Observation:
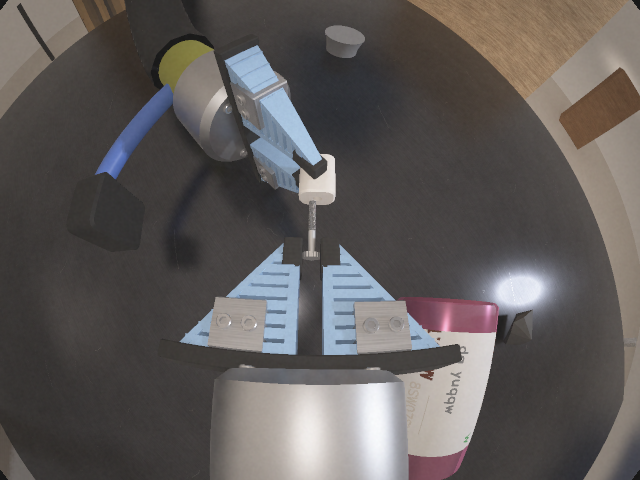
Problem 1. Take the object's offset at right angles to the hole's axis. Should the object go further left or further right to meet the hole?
right
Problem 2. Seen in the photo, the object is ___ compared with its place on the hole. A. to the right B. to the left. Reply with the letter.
B
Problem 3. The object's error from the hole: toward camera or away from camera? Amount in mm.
Away from camera, 2.2 mm.
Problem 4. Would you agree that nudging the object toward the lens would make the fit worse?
No
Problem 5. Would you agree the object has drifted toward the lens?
No
